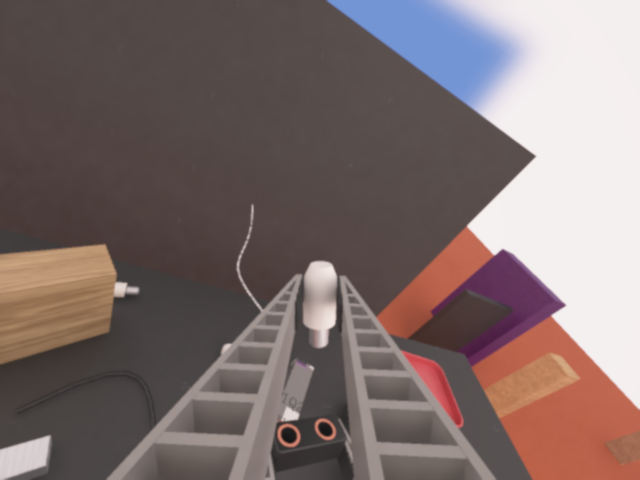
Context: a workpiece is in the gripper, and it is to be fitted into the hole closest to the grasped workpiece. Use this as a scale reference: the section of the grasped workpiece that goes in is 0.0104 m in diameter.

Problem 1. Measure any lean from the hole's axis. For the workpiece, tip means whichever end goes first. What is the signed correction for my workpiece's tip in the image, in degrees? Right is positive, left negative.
-16°
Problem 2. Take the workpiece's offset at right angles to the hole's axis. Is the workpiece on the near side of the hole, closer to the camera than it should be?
Yes
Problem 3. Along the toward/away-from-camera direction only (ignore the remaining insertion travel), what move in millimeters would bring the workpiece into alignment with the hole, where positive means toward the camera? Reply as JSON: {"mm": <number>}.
{"mm": -3.3}
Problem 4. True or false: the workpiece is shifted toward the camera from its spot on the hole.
True
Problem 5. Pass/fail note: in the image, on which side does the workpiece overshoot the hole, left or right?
Left
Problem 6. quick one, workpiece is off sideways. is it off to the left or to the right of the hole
to the left
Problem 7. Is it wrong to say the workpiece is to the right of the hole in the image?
Yes
